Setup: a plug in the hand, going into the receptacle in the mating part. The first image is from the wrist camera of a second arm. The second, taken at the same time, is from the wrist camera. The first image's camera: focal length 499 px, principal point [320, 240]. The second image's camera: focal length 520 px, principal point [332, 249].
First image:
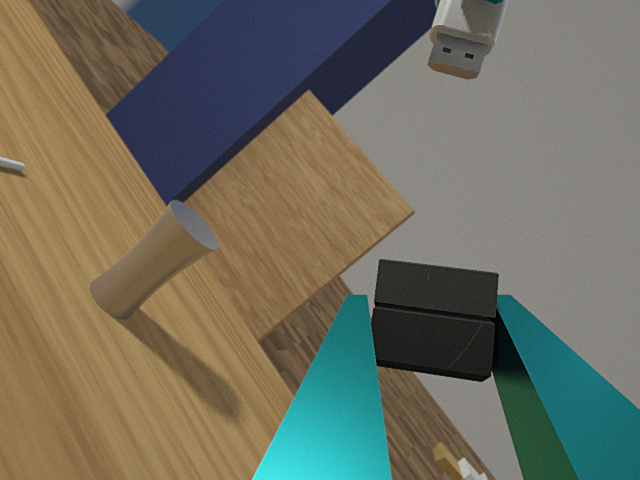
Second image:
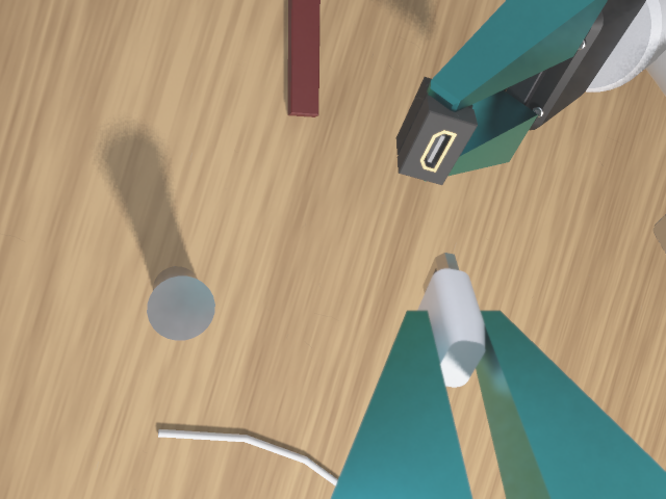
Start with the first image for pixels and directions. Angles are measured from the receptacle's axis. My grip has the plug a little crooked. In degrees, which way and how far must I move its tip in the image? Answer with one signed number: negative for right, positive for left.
-10°
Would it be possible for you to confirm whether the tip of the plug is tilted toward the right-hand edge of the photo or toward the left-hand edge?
It is tilted toward the left-hand edge.
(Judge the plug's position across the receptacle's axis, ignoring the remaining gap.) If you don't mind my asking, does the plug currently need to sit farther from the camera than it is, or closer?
closer
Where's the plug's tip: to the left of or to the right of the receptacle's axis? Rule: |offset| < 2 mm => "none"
none
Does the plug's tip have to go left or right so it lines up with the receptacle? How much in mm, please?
Right, 0.6 mm
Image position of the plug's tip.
[452, 71]
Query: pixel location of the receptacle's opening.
[434, 271]
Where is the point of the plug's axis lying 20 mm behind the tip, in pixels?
[471, 8]
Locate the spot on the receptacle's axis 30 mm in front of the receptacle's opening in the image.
[446, 154]
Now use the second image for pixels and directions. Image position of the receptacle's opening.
[436, 150]
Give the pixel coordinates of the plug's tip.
[436, 272]
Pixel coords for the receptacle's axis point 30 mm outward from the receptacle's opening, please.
[444, 210]
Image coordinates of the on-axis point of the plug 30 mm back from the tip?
[457, 360]
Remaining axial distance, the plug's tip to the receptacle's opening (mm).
56.3 mm
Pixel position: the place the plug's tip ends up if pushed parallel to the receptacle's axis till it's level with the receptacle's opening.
[422, 147]
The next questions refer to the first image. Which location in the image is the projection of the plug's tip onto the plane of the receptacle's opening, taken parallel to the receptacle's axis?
[431, 273]
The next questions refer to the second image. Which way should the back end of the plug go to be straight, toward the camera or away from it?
Away from the camera, by 9°.
